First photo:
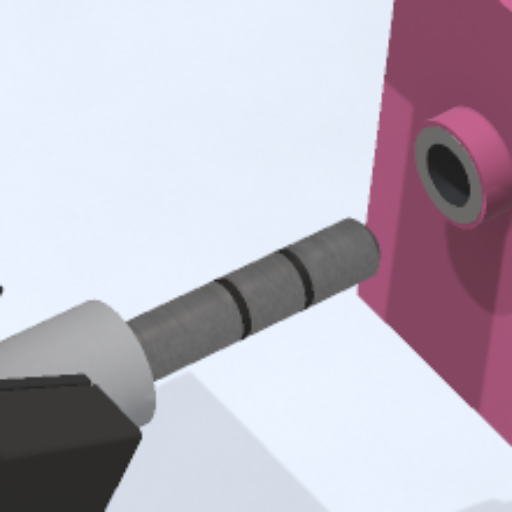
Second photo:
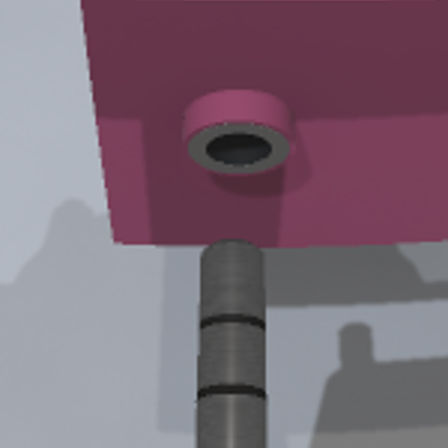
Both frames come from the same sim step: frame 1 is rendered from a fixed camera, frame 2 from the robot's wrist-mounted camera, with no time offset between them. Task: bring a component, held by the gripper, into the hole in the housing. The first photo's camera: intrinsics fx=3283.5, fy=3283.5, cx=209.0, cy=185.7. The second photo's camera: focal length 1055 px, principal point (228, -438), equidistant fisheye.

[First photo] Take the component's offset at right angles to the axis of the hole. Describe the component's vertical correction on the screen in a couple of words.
Move it up

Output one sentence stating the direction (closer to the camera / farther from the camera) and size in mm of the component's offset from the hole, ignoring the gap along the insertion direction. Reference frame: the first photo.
The component is 4.3 mm farther from the camera.
